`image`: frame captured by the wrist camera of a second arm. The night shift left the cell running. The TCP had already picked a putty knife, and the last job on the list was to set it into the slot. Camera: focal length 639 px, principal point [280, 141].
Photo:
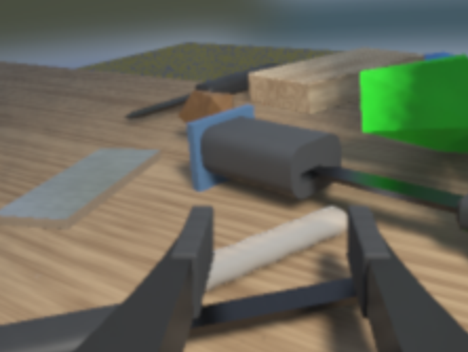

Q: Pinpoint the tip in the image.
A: [313, 168]
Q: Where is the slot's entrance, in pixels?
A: [311, 174]
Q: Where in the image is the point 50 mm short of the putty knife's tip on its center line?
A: [428, 196]
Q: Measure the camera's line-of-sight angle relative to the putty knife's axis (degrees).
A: 52°
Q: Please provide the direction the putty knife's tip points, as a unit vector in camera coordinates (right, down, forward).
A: [-0.74, -0.16, 0.66]
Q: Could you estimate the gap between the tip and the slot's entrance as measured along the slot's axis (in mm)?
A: 0.2 mm
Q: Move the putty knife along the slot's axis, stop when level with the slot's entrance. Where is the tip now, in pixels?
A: [312, 168]
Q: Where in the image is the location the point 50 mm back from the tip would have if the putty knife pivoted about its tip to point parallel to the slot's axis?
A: [428, 197]
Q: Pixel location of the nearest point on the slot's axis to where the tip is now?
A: [311, 174]
